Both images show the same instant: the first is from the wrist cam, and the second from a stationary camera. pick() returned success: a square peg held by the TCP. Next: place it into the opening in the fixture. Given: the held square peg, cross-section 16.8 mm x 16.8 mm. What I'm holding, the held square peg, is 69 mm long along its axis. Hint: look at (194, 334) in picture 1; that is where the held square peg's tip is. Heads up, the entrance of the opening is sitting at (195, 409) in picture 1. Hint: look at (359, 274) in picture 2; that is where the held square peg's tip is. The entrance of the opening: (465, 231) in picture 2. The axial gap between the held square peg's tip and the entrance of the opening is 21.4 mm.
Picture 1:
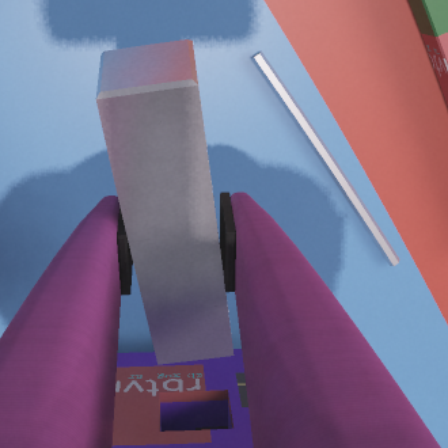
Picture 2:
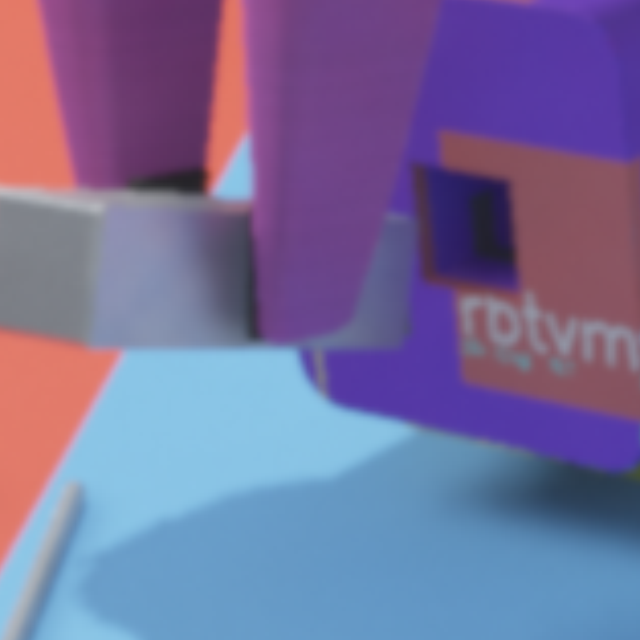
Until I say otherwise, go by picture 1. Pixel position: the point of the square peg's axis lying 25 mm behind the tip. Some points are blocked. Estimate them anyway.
(179, 253)
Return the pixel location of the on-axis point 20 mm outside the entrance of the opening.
(193, 337)
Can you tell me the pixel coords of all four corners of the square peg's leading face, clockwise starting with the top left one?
(160, 314), (224, 306), (230, 355), (162, 363)
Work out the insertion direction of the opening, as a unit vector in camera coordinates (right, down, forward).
[0.02, 0.96, 0.29]
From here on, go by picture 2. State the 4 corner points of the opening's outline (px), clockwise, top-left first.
(409, 160), (510, 179), (521, 303), (421, 282)
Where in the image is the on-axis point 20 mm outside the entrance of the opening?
(368, 279)
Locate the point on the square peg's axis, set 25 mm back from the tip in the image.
(249, 272)
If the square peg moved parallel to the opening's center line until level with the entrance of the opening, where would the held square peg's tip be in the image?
(464, 223)
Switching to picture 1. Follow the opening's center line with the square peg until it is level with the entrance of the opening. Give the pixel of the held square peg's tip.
(195, 412)
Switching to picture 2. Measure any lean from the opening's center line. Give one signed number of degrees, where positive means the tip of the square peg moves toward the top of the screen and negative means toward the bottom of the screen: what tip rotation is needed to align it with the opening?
14
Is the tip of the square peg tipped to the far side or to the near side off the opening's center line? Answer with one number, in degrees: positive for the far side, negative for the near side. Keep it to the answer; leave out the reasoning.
16
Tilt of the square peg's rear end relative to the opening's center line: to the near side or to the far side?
near side
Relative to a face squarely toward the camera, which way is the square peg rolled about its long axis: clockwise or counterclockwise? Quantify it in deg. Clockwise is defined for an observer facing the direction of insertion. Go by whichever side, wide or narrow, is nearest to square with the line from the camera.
clockwise, 7 degrees
